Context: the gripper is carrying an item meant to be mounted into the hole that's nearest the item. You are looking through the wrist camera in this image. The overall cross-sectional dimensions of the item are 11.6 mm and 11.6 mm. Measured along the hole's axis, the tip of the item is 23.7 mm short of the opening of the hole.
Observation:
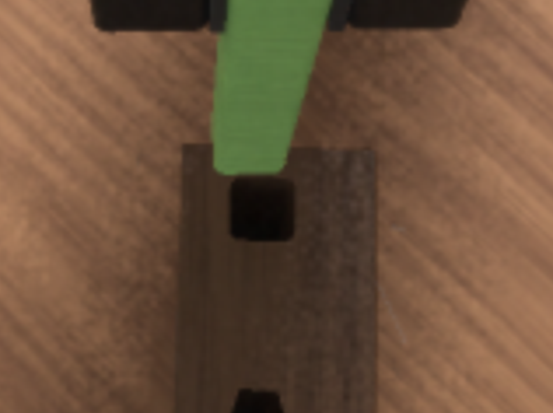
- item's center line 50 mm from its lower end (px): [269, 18]
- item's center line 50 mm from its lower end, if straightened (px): [269, 18]
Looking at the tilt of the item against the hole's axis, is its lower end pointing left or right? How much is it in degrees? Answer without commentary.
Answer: 0°
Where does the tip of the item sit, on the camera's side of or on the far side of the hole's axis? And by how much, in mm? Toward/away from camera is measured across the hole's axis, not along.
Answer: far side, 5 mm
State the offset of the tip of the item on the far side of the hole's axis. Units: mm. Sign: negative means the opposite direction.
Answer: 5
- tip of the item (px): [247, 140]
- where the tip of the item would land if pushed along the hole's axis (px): [241, 179]
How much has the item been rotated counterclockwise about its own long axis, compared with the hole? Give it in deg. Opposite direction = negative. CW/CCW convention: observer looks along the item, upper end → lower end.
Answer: 3
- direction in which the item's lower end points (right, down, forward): [-0.01, 0.19, 0.98]
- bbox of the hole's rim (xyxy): [228, 176, 295, 242]
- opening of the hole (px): [262, 209]
